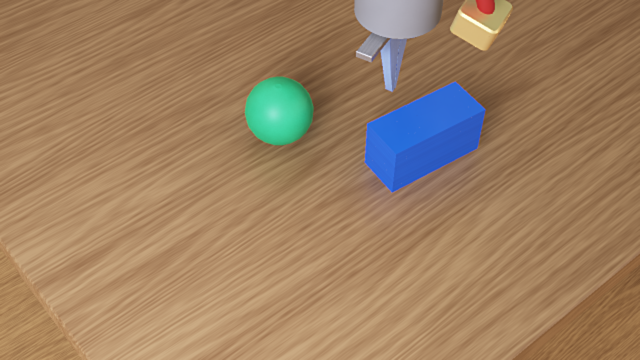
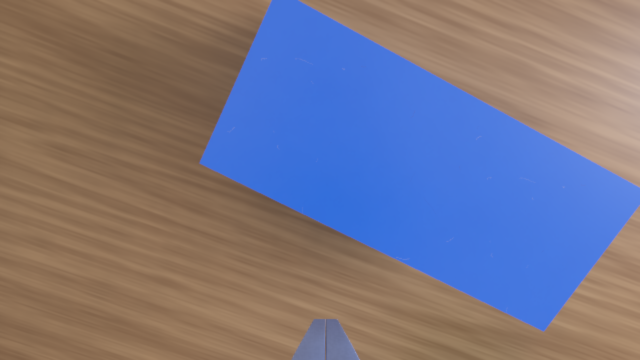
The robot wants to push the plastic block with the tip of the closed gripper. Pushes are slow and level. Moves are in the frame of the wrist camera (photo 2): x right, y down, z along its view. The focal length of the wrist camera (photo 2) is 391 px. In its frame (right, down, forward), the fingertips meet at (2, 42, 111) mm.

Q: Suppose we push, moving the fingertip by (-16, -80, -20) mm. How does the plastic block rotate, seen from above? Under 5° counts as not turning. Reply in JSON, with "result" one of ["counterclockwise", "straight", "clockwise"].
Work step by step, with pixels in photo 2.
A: The push goes from (325, 327) to (258, 14).
In photo 2, it goes mostly up.
The center of mass is at (403, 157). Projected to the push's height, it's at (416, 170).
The push's line passes left of the center of mass.
Pushing up, left of the center of mass, turns it clockwise.
Answer: {"result": "clockwise"}
